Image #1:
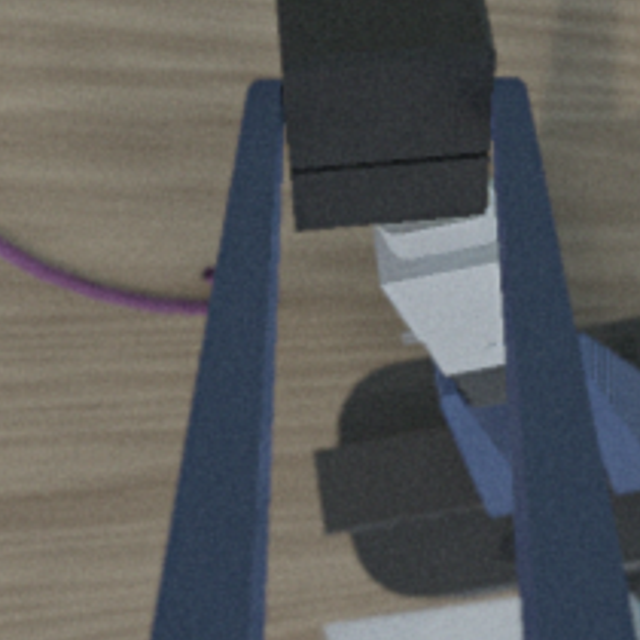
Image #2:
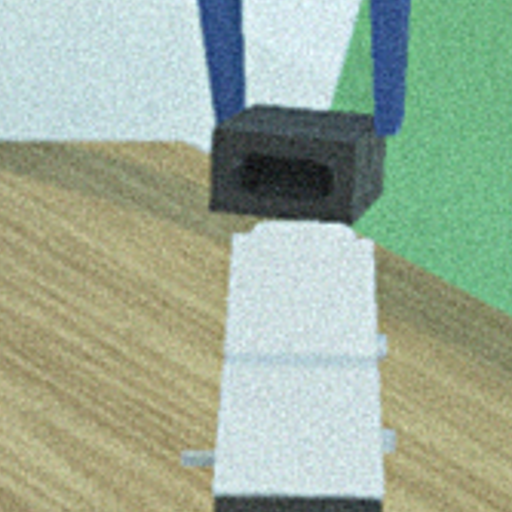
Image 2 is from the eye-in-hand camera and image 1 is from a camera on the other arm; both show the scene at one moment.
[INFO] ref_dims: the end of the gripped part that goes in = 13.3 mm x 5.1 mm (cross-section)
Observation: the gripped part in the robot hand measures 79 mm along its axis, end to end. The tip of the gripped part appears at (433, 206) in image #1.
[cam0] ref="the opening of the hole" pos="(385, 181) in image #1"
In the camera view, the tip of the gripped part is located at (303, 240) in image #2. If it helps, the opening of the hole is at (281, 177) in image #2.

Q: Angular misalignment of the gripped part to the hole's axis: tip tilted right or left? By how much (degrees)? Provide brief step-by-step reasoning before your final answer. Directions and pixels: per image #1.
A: Tip at (433, 206)
50 mm back along its center line: (494, 330)
If it were straight, that would be at (427, 439)
The difference has a component of 67.7 px right
At about 7.47 px/mm, that's 67.7 / 7.47 = 9.1 mm
Its tail end leans asin(9.1 / 50) = 10° that way, so its tip points left
So: 10° left
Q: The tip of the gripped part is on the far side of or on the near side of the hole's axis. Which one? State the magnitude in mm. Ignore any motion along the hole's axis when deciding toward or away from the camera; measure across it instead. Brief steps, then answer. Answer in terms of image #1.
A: Image #1: tip at (433, 206), hole at (385, 181)
Image #2: tip at (303, 240), hole at (281, 177)
Let g be the gap along the axis, d the offset away from image #1's camera, and s the offset to the right in image #1
s ≈ 5.0 mm
In image #1 it looks 2.8 mm out along the axis: 0.62 g - 0.78 d + 0.02 s = 2.8
In image #2 it looks 2.4 mm out along the axis: 0.29 g + 0.54 d - 0.79 s = 2.4
Solving: g = 11.4 mm, d = 5.6 mm
So: 5.6 mm to the far side
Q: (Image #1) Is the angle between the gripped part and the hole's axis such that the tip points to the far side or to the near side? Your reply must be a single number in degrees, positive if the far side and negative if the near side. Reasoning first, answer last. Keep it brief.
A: Tip at (433, 206)
50 mm back along its center line: (494, 330)
If it were straight, that would be at (427, 439)
The difference has a component of 96.5 px to the far side
At about 6.52 px/mm, that's 96.5 / 6.52 = 14.8 mm
Its tail end leans asin(14.8 / 50) = 17° that way, so its tip points to the near side
So: -17
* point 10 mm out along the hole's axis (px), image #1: (385, 240)
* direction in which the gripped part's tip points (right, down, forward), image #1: [-0.17, -0.40, -0.90]
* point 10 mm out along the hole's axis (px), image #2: (262, 192)
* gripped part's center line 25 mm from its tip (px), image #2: (301, 352)
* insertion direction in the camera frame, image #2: [0.18, -0.41, 0.90]
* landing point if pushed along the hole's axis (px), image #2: (322, 221)
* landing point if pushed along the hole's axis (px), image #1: (435, 138)
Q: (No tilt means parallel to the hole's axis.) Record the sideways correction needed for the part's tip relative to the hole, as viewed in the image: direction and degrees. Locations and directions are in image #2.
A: Right, 11°
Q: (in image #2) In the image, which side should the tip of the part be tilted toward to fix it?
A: Right
